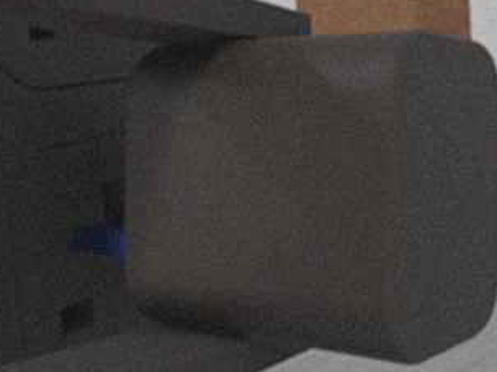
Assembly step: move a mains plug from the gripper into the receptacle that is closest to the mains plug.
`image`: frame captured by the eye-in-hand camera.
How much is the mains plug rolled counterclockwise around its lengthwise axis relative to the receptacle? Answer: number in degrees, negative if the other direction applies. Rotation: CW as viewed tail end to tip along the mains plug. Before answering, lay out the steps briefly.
Across its tip, its midline runs from (131,241) to (132,111)
Matched to the receptacle, that would run from (138,240) to (125,111)
So it's rolled about 8° clockwise
So: -8

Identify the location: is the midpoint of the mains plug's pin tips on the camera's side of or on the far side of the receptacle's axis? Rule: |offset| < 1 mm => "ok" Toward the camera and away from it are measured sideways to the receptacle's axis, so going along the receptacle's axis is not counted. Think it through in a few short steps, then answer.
Tip at (132,176), receptacle at (118,246)
Gap along the axis ≈ 4.0 mm
Pushed straight in, it lands at (115,175)
Its miss has a component of 9.0 px towards the camera
Scale that way ≈ 4.01 px/mm
Offset = 9.0 / 4.01 = 2.2 mm
So: camera's side
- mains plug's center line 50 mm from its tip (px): (383,189)
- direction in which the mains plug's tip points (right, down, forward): [-0.83, -0.01, 0.56]
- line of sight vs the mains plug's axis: 45 degrees
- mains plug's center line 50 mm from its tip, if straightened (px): (385,185)
